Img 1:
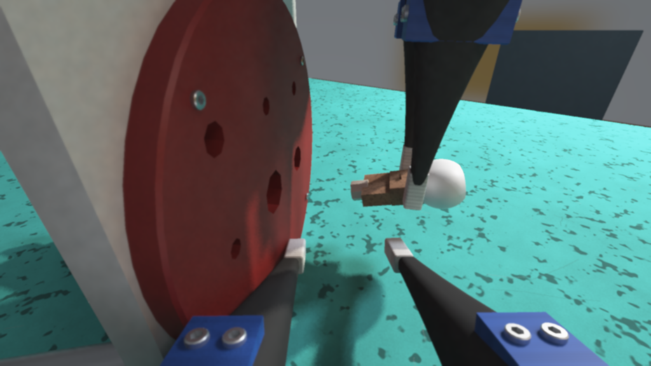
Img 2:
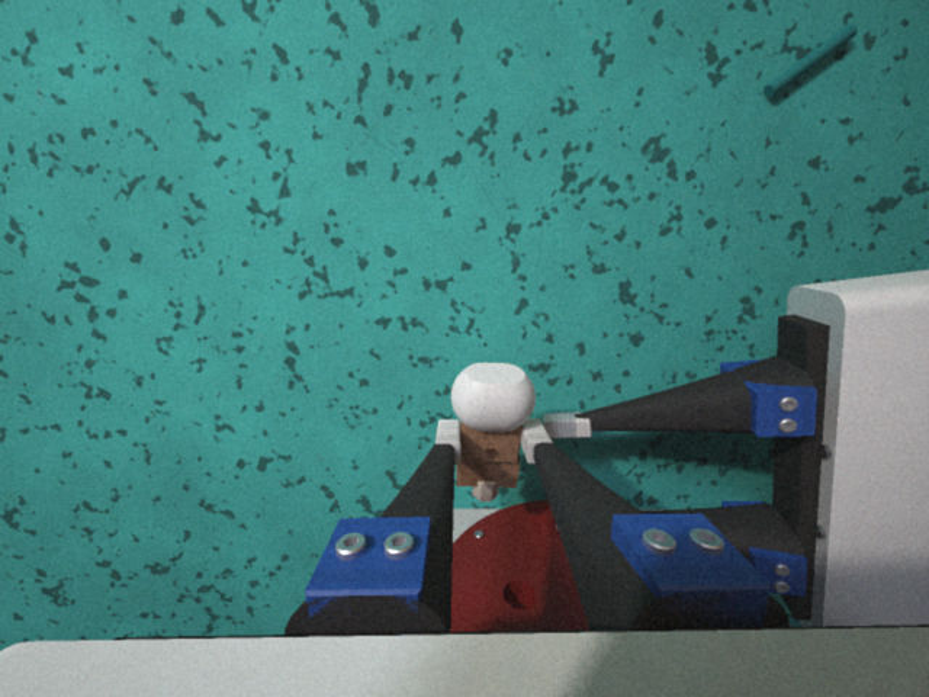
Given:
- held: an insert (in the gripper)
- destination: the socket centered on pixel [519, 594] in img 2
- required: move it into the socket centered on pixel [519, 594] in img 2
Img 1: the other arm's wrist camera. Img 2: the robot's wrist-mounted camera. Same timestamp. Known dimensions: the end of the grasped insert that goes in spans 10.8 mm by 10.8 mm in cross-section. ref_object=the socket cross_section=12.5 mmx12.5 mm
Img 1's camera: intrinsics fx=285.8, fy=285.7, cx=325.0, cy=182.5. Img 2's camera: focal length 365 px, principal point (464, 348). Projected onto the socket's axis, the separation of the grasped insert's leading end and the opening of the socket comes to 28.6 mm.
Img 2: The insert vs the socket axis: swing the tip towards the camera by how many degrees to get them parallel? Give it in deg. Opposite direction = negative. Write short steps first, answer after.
If it were straight, the insert would be seen about 55° from end-on
It's seen about 44° from end-on
Its tail end leans 55 - 44 = 11° nearer to the camera, so its tip points further from the camera
So: 11
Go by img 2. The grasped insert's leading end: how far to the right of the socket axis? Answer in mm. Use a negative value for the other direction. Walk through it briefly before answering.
Tip at (485, 492), socket at (519, 594)
Gap along the axis ≈ 28.6 mm
Pushed straight in, it lands at (482, 547)
Its miss has a component of 39.1 px to the left
Scale that way ≈ 2.4 px/mm
Offset = 39.1 / 2.4 = 16.3 mm
So: -16.3
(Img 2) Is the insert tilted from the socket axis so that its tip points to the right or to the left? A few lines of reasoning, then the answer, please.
Tip at (485, 492)
50 mm back along its center line: (493, 393)
If it were straight, that would be at (489, 382)
The difference has a component of 5.6 px to the right
At about 2.58 px/mm, that's 5.6 / 2.58 = 2.2 mm
Its tail end leans asin(2.2 / 50) = 3° that way, so its tip points to the left
So: left
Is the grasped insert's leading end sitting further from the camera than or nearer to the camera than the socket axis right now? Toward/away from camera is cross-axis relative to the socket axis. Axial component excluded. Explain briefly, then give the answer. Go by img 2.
Img 2: tip at (485, 492), socket at (519, 594)
Img 1: tip at (352, 190), socket at (297, 158)
Let g be the gap along the axis, d the offset away from img 2's camera, and s the offset to the right in img 2
s ≈ -16.3 mm
In img 2 it looks 34.4 mm out along the axis: 0.69 g + 0.73 d + 0.05 s = 34.4
In img 1 it looks 16.6 mm across the axis (down is positive): 0.97 d + 0.26 s = 16.6
Solving: g = 28.3 mm, d = 21.5 mm
So: further
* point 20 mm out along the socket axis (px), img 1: (335, 161)
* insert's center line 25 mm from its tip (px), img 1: (395, 187)
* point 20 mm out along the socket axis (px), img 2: (522, 551)
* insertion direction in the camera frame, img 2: [-0.02, 0.97, 0.23]
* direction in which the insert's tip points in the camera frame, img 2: [-0.04, 0.90, 0.43]
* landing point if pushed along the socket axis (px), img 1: (305, 186)
